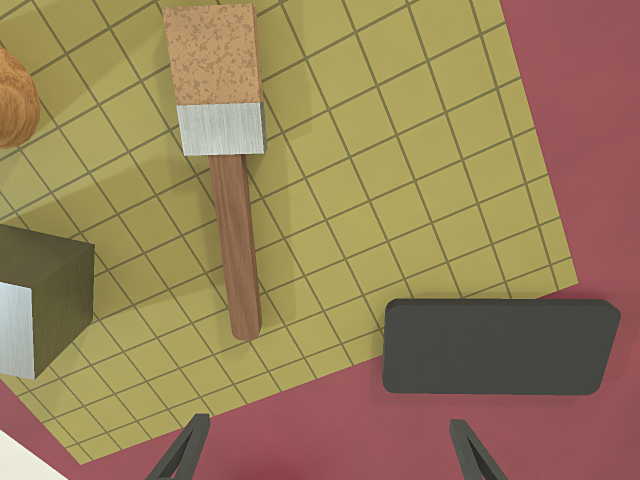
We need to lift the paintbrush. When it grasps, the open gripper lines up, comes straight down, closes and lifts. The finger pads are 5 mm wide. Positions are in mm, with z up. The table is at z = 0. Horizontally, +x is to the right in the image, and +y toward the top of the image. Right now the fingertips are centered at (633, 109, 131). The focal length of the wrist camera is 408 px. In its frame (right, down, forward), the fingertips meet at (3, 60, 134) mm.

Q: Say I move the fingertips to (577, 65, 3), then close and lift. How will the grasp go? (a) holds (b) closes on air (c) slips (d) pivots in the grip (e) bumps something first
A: a

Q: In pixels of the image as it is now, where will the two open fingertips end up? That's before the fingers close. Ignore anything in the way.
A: (186, 318) and (304, 320)

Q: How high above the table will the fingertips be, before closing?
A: 3 mm
